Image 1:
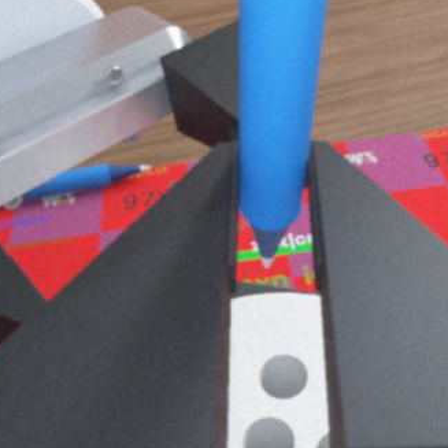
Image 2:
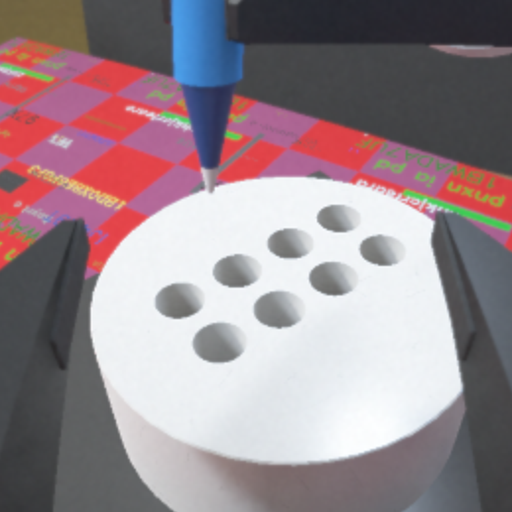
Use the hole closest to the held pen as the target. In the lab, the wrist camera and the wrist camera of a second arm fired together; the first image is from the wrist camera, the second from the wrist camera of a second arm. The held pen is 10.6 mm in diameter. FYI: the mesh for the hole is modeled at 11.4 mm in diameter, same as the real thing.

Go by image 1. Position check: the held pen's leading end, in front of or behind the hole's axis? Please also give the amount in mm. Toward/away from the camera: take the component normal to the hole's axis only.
1 mm behind

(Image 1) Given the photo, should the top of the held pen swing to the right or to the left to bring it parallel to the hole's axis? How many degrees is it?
4 deg left

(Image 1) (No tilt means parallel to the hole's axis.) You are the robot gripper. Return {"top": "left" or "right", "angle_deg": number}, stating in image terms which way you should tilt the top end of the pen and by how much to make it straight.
{"top": "left", "angle_deg": 4}

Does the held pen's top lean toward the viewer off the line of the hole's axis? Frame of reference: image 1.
Yes

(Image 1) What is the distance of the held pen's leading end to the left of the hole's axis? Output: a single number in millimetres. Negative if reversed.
2

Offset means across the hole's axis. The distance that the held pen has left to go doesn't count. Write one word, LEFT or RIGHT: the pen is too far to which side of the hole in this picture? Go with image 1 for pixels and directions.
LEFT
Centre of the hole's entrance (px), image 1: [283, 376]
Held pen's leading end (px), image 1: [266, 265]
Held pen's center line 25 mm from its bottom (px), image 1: [271, 186]
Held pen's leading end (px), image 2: [210, 192]
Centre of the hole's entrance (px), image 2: [219, 342]
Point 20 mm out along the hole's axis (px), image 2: [212, 270]
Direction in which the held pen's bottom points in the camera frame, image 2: [-0.02, 0.88, 0.48]
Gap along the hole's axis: 39 mm
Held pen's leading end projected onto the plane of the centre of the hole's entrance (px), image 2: [224, 348]
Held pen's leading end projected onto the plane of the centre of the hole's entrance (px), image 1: [275, 374]

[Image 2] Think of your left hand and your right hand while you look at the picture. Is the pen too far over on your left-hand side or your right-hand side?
It's too far over on the right-hand side.

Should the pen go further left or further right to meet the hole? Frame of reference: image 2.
left
